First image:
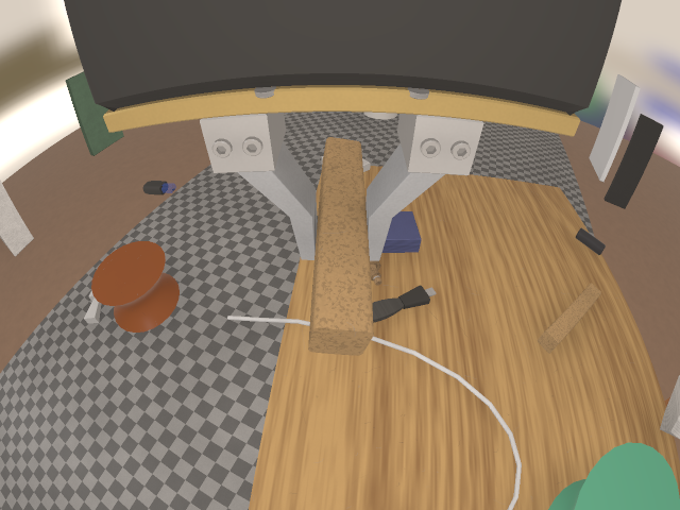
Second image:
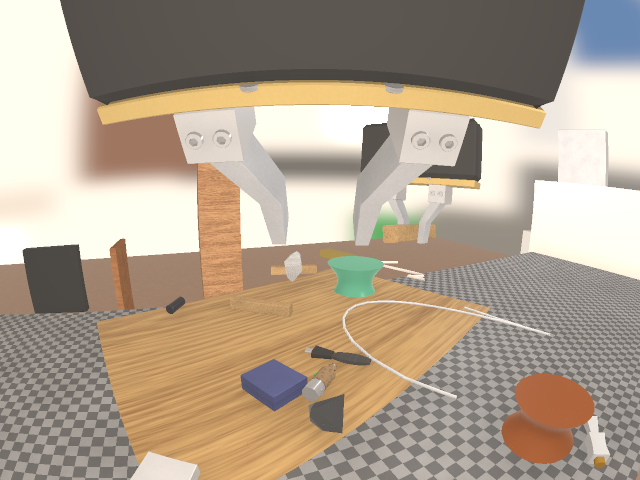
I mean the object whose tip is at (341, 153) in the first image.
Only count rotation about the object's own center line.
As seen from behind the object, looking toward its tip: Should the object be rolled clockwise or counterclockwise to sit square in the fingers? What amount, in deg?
Counterclockwise, 10°
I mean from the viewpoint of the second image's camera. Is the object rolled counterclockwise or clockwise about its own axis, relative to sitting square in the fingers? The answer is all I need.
Counterclockwise
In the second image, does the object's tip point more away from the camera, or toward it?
Toward
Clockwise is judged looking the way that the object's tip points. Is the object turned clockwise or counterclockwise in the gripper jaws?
Clockwise
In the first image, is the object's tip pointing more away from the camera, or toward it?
Away
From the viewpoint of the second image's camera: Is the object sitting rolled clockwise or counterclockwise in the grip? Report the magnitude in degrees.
Counterclockwise, 10°
